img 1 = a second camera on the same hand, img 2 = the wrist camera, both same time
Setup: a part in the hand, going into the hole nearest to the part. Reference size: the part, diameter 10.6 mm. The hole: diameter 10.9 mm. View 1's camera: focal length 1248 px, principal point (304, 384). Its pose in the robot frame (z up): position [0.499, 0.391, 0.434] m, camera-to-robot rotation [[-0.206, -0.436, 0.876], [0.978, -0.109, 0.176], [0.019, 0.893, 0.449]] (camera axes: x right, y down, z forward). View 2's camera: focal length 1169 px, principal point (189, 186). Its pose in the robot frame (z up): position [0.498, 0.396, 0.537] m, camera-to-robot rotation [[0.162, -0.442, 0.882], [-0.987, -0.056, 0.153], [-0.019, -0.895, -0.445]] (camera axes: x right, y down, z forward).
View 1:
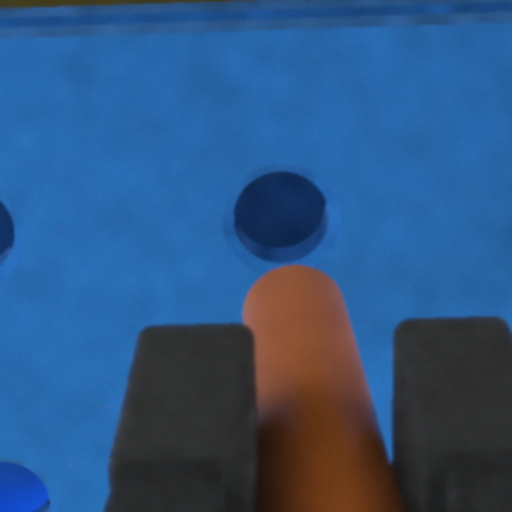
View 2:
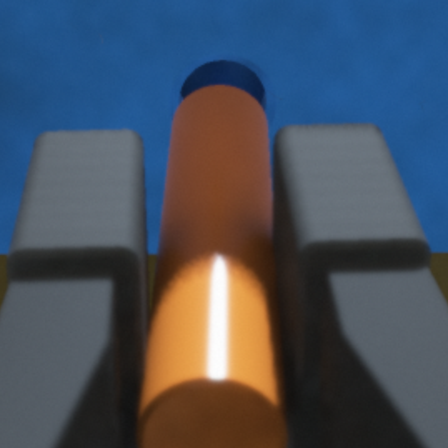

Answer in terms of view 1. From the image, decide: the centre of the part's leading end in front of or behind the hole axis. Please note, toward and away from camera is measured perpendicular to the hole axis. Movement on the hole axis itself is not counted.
Behind

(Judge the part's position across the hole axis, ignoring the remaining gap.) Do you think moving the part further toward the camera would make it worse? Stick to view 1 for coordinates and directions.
No

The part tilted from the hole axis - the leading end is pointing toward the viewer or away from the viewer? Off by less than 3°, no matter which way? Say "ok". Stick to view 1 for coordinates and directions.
ok
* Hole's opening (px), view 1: (281, 221)
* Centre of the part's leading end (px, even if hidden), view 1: (294, 311)
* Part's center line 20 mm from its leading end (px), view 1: (310, 398)
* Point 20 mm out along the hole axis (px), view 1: (292, 288)
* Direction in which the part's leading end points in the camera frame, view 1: [-0.08, -0.44, 0.90]
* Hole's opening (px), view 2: (222, 104)
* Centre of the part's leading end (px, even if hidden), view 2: (219, 127)
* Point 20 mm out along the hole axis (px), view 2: (223, 175)
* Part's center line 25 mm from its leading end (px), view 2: (216, 240)
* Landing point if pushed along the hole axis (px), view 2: (219, 74)
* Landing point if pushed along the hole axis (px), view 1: (285, 255)

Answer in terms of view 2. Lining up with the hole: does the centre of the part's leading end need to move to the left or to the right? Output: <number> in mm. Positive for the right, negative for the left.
0.3
